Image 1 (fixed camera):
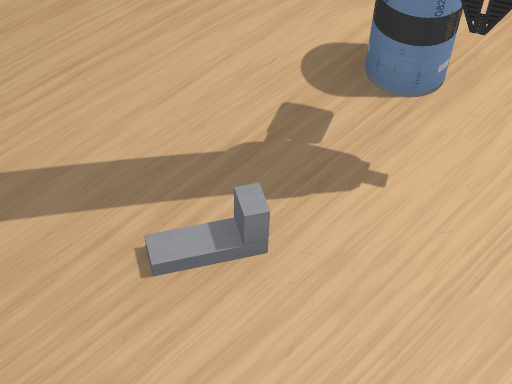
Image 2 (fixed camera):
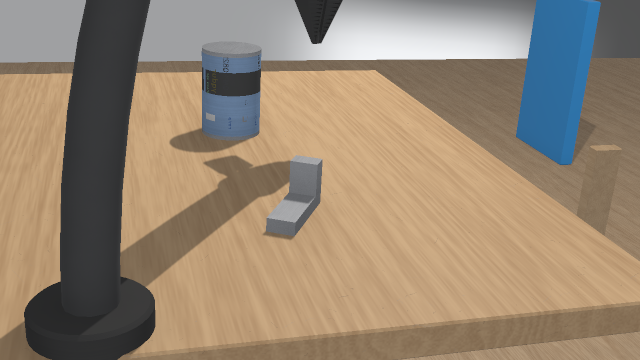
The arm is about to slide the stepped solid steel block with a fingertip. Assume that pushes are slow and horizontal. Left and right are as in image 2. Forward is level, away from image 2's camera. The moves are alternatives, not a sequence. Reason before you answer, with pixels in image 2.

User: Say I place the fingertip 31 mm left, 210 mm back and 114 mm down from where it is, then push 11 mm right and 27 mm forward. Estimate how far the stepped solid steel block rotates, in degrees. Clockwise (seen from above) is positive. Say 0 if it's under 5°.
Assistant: Center of mass: (298, 197)
Path: (278, 198) to (290, 189)
Looking along the push, its line passes 16 mm left of the center of mass.
Pushing on the left turns it clockwise.
Answer: 26

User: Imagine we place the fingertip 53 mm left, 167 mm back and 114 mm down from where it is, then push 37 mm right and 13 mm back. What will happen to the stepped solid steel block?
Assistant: Center of mass: (298, 197)
Path: (259, 181) to (294, 188)
Looking along the push, its line passes 22 mm left of the center of mass.
Pushing on the left turns it clockwise.
Answer: It slides, and turns clockwise by about 20° (seen from above).

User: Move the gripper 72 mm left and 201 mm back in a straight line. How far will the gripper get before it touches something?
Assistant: Path of the gripper's tip: (316, 43) to (239, 81)
Height above the table: 129 mm to 129 mm
Nothing is in the way.
Answer: All the way

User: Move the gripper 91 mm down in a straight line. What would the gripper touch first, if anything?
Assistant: Path of the gripper's tip: (316, 43) to (312, 116)
Height above the table: 129 mm to 38 mm
Nothing is in the way.
Answer: Nothing

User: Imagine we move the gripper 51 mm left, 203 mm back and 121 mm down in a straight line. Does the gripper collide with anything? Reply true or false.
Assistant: Path of the gripper's tip: (316, 43) to (258, 201)
Height above the table: 129 mm to 8 mm
Nothing is in the way.
Answer: false

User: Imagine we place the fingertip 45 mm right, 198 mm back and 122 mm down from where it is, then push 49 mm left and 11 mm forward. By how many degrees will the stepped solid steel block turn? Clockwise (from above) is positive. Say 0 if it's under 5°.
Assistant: Center of mass: (298, 197)
Path: (354, 204) to (305, 198)
Looking along the push, its line passes 19 mm right of the center of mass.
Pushing on the right turns it counterclockwise.
Answer: -29
